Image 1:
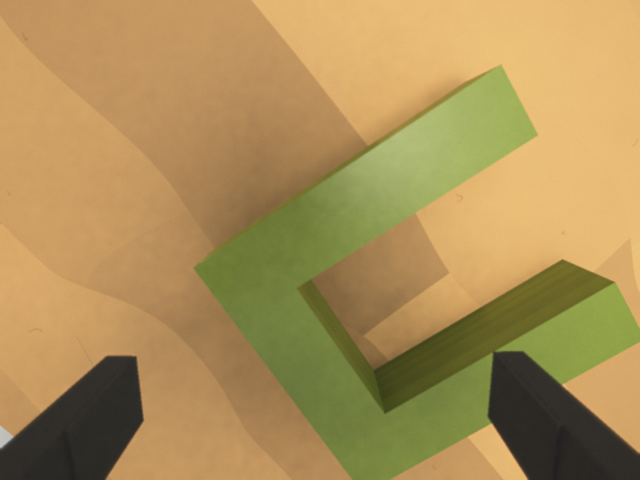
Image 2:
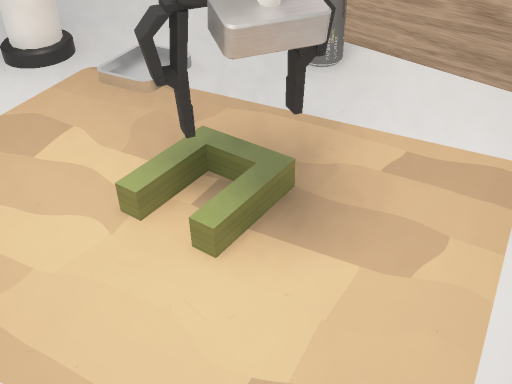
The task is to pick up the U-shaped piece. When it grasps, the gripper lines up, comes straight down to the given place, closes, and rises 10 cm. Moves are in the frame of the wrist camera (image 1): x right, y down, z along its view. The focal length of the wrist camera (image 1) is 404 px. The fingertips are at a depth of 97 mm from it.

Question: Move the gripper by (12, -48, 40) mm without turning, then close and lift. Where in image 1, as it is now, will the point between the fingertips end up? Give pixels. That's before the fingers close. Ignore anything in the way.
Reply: (351, 203)

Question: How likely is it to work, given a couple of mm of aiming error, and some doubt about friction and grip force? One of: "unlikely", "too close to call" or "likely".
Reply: likely
